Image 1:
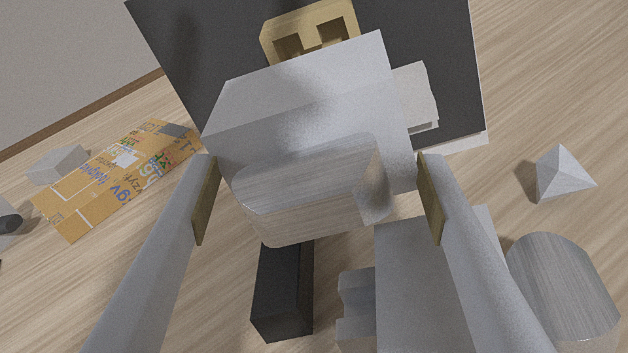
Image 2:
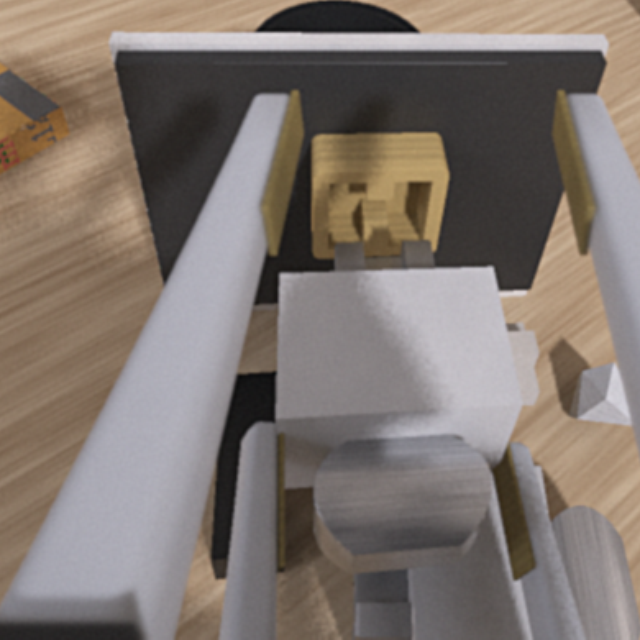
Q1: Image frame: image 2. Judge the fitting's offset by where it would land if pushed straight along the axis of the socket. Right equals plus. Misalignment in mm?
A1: -1.1 mm
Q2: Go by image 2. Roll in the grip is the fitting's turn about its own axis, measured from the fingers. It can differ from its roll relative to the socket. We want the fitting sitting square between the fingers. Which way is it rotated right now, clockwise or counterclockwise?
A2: Right now it's rotated counterclockwise, by 19°.
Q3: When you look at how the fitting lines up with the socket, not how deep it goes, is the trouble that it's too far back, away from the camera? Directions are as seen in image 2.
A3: Yes
